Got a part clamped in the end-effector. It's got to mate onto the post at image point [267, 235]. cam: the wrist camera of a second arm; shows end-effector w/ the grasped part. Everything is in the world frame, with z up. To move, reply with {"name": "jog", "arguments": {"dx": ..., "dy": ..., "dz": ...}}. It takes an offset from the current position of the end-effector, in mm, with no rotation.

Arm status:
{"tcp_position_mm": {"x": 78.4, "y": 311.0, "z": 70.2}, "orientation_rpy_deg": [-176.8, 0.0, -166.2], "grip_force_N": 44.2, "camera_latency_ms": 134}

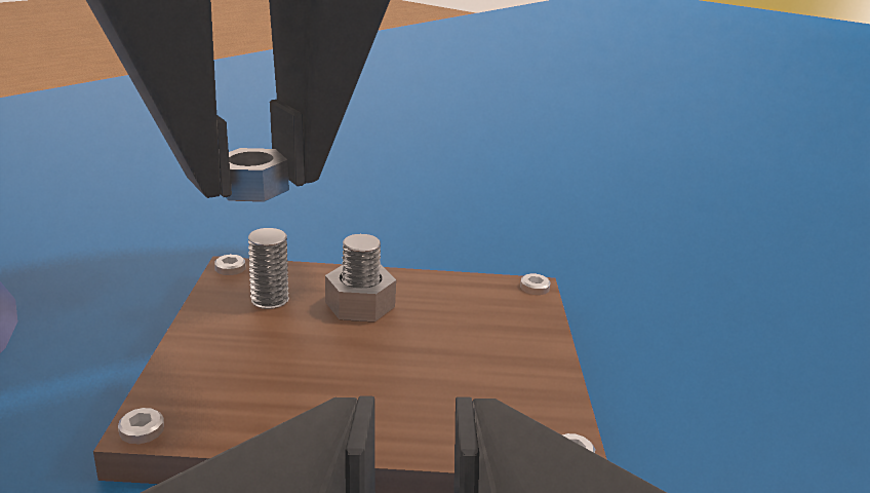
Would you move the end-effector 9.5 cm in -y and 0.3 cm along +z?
{"name": "jog", "arguments": {"dx": 0.0, "dy": -95.0, "dz": 3.0}}
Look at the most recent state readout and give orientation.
[-176.8, 0.0, -166.2]
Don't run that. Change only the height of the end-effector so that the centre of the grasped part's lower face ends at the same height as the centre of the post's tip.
{"name": "jog", "arguments": {"dx": 0.0, "dy": 0.0, "dz": -7.1}}
